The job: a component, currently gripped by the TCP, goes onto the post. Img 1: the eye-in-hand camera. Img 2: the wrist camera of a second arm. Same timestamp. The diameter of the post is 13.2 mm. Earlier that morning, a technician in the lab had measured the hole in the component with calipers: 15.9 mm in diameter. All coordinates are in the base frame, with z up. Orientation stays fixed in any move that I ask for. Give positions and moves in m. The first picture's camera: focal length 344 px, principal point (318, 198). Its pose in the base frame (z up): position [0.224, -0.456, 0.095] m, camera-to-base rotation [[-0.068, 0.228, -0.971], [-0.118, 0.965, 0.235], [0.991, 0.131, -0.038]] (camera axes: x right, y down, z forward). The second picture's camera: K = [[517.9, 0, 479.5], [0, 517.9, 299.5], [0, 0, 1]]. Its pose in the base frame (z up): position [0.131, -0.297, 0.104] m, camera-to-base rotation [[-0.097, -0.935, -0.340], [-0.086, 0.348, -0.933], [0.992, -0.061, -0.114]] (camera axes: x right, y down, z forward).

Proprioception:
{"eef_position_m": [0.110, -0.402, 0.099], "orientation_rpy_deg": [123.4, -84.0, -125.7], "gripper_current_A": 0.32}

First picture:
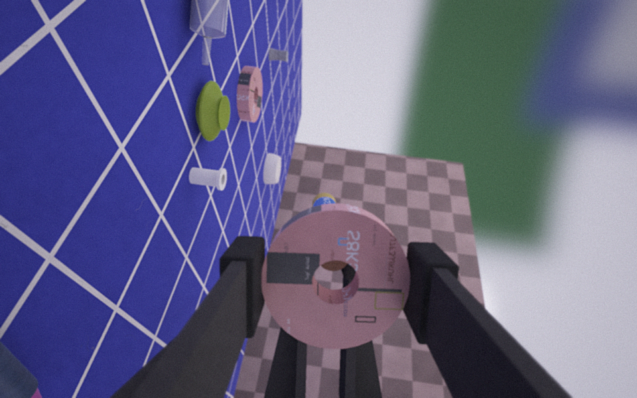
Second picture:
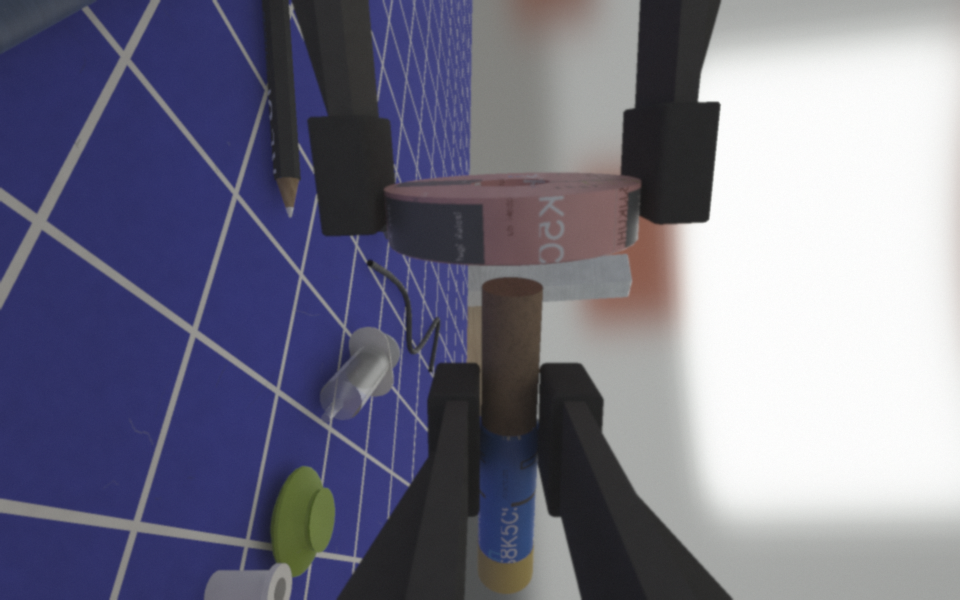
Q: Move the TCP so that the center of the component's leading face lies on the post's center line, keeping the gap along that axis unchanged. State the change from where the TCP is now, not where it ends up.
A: [0.000, -0.001, 0.000]
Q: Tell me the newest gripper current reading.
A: 0.32 A
